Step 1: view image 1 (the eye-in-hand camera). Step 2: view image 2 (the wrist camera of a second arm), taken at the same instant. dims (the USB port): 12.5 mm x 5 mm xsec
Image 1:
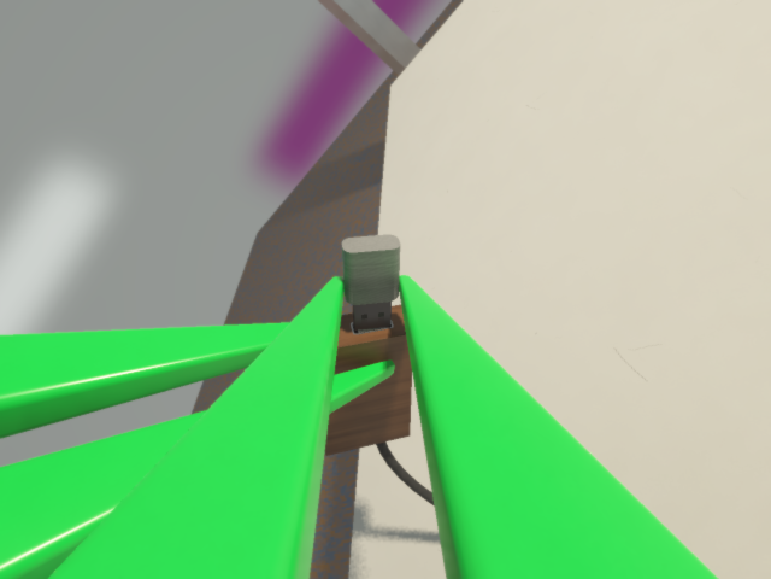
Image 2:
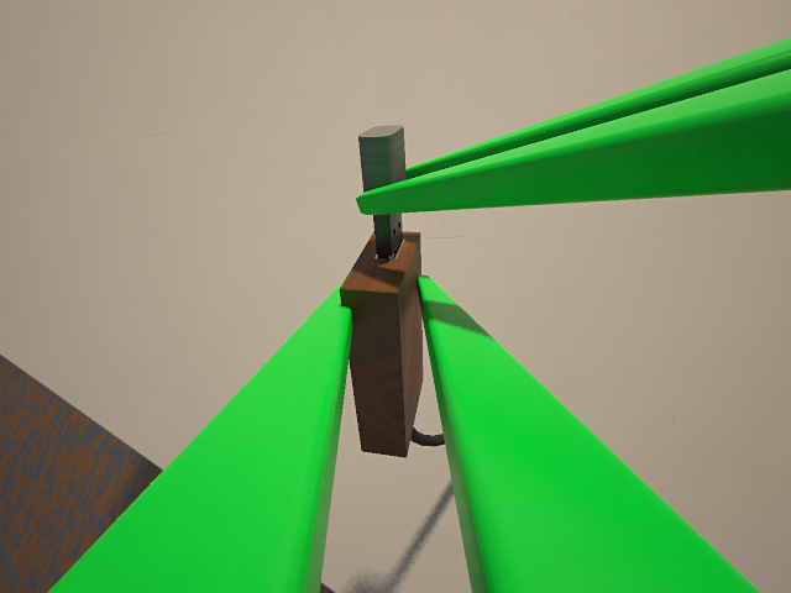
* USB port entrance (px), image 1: (371, 325)
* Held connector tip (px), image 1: (371, 324)
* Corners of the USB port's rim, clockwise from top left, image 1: (351, 323), (388, 316), (392, 326), (354, 334)
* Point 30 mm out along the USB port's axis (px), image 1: (367, 248)
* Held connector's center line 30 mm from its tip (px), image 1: (371, 245)
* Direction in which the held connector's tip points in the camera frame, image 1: [-0.01, 0.79, 0.61]
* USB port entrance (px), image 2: (390, 248)
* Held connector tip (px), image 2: (390, 247)
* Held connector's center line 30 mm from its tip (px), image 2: (382, 134)
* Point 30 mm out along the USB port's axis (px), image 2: (383, 137)
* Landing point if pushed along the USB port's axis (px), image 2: (390, 248)
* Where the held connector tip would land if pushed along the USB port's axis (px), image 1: (371, 325)
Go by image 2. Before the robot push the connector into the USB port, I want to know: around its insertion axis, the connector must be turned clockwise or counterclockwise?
Counterclockwise
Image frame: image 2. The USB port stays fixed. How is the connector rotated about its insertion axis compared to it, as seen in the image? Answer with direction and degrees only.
clockwise 4 degrees
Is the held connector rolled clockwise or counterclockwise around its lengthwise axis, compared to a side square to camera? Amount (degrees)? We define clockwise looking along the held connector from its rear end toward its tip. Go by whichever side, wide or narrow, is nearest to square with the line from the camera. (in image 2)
Clockwise, 17°
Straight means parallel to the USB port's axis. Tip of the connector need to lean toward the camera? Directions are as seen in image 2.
No
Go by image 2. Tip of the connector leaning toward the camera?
Yes
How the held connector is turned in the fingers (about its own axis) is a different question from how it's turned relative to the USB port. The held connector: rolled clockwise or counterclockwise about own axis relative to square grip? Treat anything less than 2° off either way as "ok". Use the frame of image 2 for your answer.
Counterclockwise
